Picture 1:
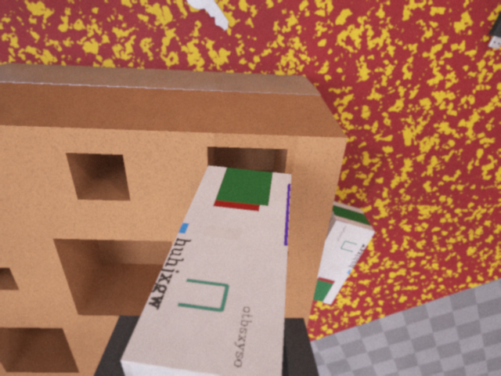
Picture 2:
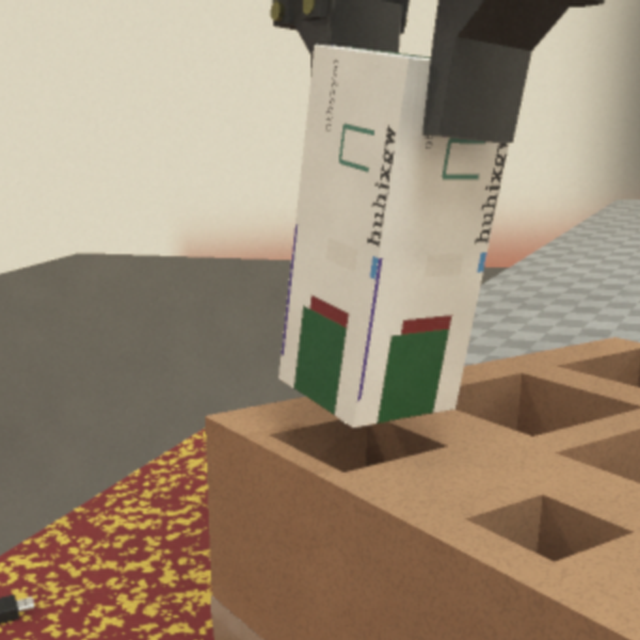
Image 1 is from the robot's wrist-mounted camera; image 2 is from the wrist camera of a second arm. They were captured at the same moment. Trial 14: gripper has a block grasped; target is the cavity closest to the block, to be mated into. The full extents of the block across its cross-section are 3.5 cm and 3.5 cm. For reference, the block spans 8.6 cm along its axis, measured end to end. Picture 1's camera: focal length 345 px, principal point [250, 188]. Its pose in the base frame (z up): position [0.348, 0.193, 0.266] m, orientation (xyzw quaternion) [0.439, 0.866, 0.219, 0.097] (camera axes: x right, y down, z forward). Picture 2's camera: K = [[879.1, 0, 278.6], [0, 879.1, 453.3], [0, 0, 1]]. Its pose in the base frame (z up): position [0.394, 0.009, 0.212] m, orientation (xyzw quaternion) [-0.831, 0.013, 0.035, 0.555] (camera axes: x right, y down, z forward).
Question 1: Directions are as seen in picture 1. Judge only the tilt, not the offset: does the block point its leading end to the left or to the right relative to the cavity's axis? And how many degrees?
right, 8 degrees

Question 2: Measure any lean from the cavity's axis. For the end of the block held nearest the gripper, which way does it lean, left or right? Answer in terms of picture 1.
left

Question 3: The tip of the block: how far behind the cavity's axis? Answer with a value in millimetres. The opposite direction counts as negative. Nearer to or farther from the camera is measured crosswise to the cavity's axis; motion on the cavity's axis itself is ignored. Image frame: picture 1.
3

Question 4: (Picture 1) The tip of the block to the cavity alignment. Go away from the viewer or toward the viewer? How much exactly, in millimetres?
toward, 3 mm

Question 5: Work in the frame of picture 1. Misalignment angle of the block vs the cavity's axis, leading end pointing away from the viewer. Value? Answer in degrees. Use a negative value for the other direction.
-2

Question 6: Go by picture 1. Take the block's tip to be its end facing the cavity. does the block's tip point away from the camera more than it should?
no
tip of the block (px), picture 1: [247, 203]
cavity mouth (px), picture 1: [245, 182]
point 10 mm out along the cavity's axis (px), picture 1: [246, 193]
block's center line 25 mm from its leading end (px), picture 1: [239, 241]
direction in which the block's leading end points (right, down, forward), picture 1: [0.12, -0.55, 0.83]
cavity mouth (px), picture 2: [356, 440]
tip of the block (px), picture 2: [365, 394]
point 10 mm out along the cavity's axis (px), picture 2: [357, 406]
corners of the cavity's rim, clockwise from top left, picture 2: [267, 434], [367, 413], [449, 446], [343, 472]
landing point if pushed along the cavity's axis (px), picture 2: [364, 437]
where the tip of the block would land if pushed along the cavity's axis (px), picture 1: [247, 188]
